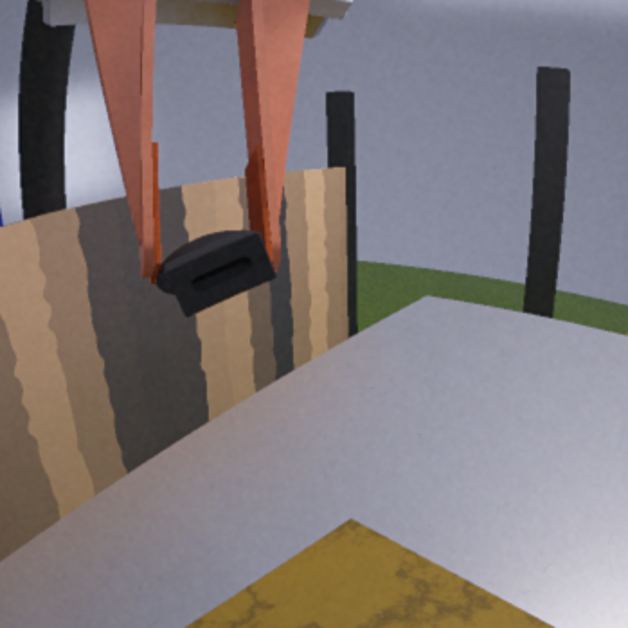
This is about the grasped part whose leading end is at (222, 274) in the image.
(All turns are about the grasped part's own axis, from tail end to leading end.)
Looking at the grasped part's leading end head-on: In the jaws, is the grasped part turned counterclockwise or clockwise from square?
Counterclockwise

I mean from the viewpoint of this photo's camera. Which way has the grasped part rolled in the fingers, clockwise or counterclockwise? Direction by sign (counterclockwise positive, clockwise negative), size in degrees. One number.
24.3

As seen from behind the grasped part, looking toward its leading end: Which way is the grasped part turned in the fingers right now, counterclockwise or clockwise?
Clockwise

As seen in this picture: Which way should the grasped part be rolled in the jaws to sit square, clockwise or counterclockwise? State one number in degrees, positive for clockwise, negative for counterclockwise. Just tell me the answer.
24.3
